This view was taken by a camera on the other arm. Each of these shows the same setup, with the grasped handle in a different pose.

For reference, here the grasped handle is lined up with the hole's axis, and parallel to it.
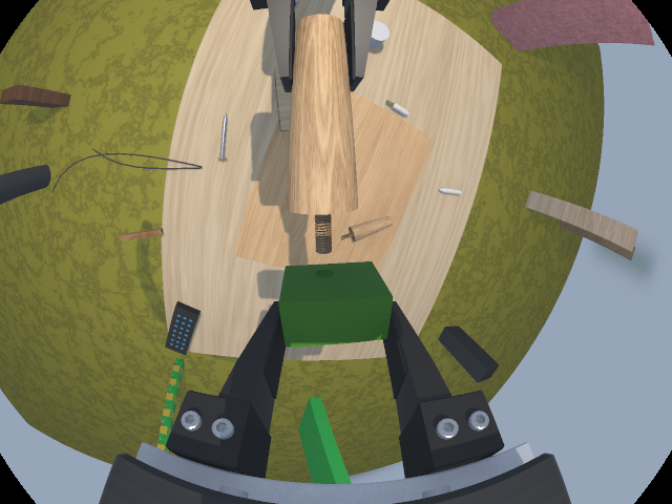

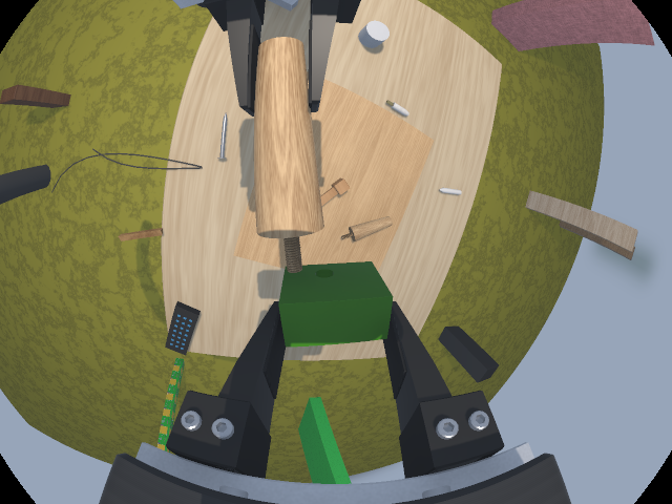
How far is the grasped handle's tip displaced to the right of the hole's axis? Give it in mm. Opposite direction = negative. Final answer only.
-11.0

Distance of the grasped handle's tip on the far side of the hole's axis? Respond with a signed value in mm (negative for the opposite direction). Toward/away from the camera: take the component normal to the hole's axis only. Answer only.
1.7

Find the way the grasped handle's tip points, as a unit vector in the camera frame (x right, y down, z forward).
[0.04, 0.93, 0.36]

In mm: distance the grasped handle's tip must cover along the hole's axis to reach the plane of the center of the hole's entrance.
1.4 mm

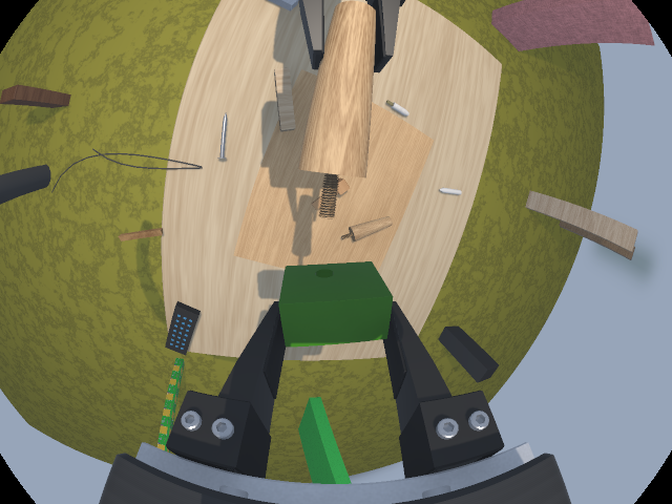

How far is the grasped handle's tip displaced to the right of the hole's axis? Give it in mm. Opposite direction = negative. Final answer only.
1.2

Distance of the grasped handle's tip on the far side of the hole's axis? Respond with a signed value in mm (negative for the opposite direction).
4.6

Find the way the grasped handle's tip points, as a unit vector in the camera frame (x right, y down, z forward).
[-0.13, 0.93, 0.35]

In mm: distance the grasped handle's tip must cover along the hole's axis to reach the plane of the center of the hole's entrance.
20.2 mm

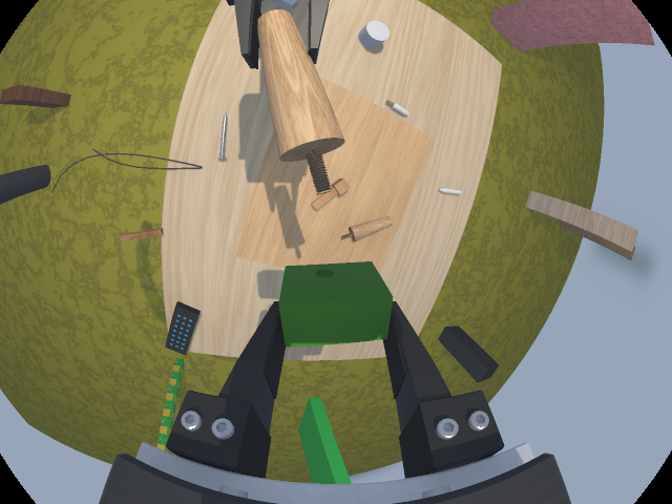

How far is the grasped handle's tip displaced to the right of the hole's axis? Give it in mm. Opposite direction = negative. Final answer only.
0.7

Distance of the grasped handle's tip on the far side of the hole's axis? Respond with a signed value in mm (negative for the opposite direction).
4.2

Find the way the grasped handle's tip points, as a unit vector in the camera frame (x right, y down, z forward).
[0.27, 0.94, 0.19]

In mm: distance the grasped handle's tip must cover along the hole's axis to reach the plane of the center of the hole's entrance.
29.1 mm

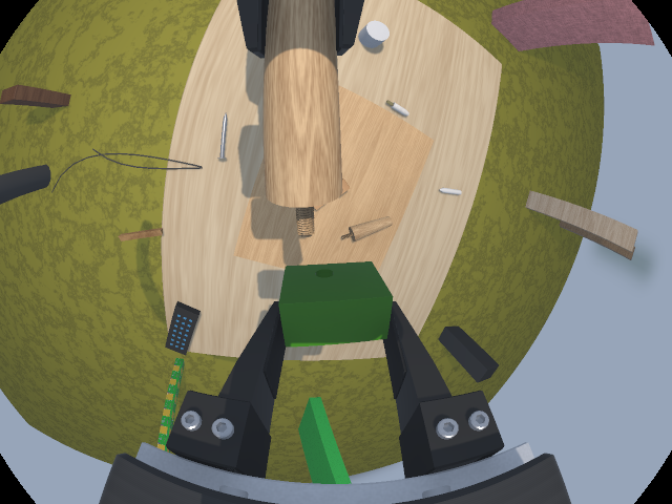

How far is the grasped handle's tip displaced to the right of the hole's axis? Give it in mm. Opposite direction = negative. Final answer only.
-6.0

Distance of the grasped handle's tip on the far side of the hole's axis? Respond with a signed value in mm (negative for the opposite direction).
-0.9

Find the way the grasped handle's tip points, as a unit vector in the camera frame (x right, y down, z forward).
[-0.02, 0.78, 0.62]

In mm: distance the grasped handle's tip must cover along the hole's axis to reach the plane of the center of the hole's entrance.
16.1 mm

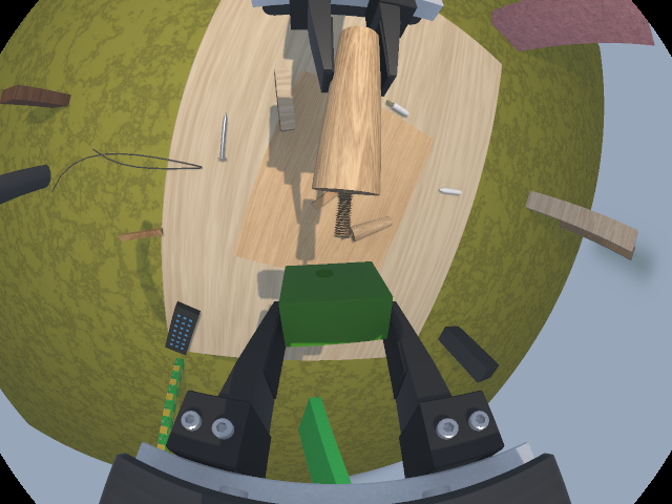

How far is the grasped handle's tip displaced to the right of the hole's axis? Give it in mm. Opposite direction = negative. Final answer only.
6.4

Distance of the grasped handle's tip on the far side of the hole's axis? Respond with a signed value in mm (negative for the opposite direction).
0.7

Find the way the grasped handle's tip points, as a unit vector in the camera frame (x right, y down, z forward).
[-0.09, 0.98, 0.20]

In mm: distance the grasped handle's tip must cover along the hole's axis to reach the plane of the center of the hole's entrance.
13.8 mm

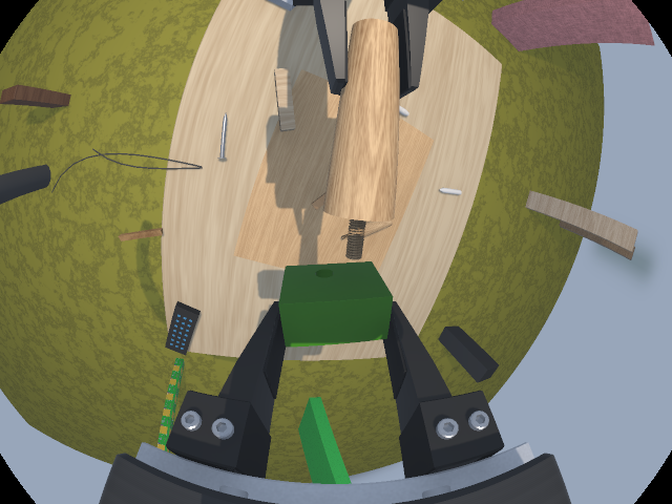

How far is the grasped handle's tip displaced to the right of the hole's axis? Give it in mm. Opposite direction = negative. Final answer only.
10.5

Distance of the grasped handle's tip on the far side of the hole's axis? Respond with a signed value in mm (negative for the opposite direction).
-1.5

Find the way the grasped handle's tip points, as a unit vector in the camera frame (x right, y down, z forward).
[-0.08, 0.93, 0.36]

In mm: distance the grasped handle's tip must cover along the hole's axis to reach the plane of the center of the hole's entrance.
7.1 mm

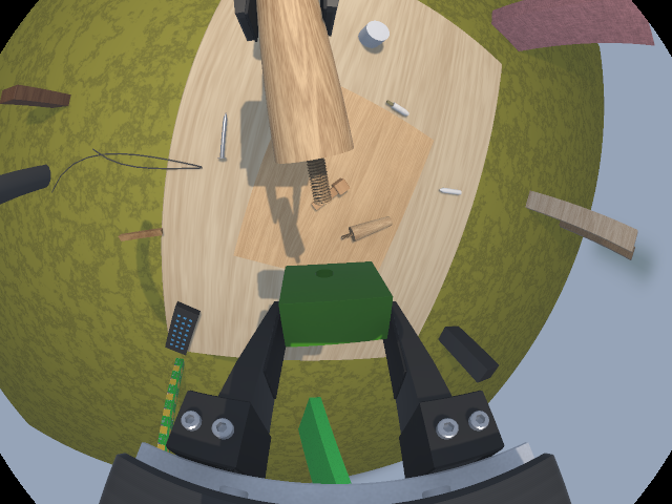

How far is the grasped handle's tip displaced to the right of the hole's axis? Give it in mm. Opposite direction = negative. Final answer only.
0.2

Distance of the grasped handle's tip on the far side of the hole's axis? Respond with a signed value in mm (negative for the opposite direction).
-3.5

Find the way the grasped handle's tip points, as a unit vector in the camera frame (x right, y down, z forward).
[0.15, 0.83, 0.53]

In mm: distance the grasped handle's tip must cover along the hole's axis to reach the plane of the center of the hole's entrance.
27.2 mm
